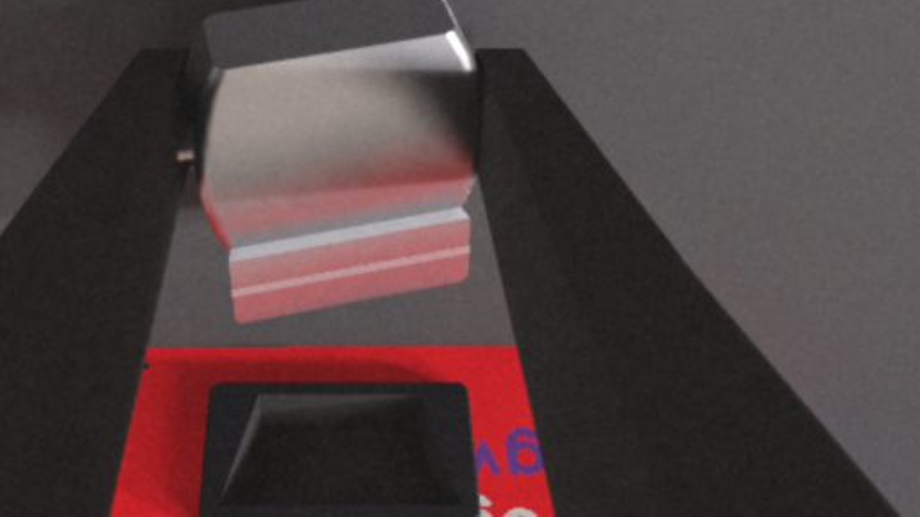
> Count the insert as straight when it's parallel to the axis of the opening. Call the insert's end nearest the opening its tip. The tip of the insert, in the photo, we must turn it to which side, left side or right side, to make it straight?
left
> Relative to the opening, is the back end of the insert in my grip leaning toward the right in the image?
No
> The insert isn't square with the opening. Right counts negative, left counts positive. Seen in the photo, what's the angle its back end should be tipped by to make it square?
-2.1°
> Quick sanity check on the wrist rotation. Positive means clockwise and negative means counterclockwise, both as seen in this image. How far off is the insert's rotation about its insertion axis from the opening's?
-12.2°
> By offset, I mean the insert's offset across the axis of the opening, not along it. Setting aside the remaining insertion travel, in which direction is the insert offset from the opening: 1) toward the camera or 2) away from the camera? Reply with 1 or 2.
2
